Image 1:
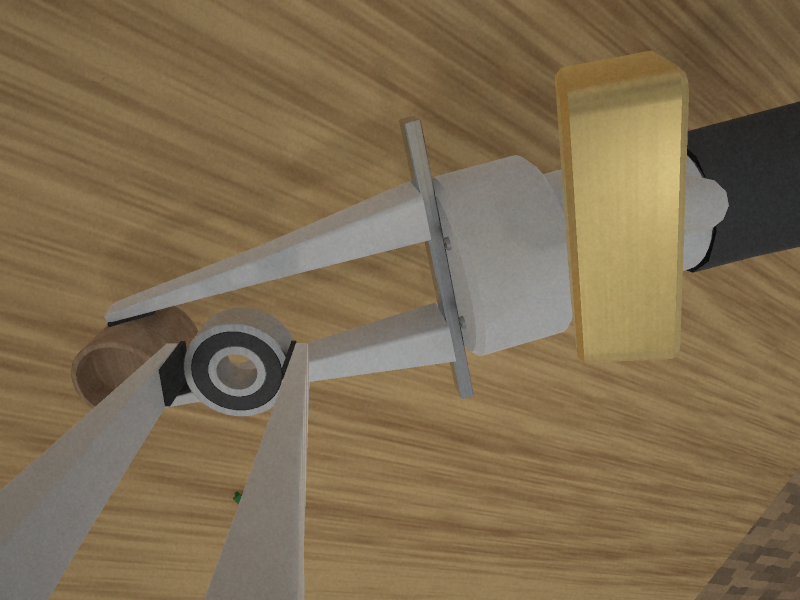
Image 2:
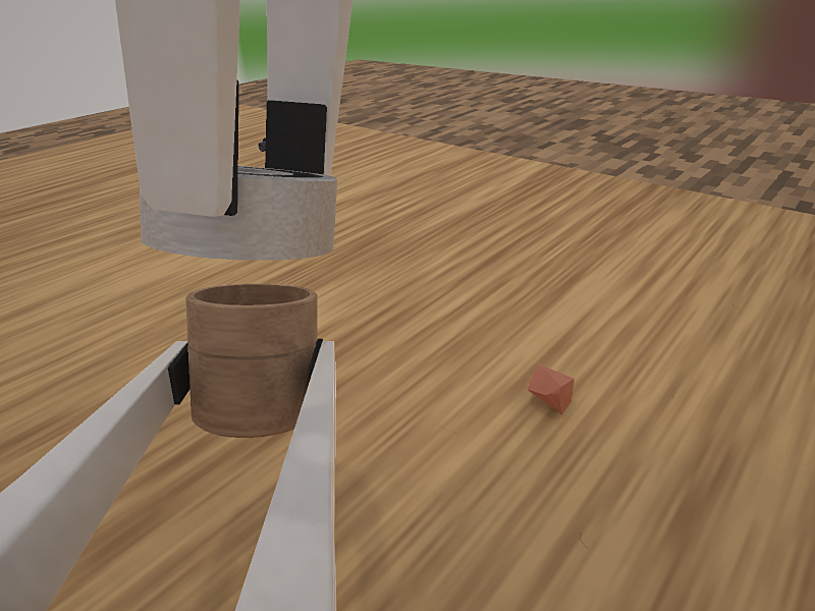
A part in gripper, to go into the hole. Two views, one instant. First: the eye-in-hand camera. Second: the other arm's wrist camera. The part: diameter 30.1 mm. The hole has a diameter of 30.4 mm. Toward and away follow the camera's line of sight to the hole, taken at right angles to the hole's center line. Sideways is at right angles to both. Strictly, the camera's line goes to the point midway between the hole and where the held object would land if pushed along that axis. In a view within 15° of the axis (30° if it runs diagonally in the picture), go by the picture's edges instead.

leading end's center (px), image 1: (246, 353)
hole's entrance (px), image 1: (119, 384)
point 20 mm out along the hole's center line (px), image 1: (90, 419)
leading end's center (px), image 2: (241, 242)
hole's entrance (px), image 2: (253, 293)
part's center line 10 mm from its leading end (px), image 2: (242, 180)
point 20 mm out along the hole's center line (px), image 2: (251, 219)
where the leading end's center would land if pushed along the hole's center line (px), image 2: (244, 358)
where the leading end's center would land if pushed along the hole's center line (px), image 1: (262, 321)
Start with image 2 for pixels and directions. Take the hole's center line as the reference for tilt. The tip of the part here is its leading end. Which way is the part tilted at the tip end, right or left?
Left
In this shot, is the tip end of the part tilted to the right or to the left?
It's tilted to the left.
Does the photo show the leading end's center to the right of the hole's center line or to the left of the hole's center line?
left
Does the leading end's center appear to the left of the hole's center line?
yes
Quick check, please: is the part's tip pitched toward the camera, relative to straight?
No
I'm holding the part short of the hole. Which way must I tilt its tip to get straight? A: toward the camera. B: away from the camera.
A
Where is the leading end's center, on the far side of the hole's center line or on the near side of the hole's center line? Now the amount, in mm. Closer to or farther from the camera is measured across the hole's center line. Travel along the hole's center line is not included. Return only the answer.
near side, 59.5 mm
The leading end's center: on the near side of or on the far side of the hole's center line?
near side
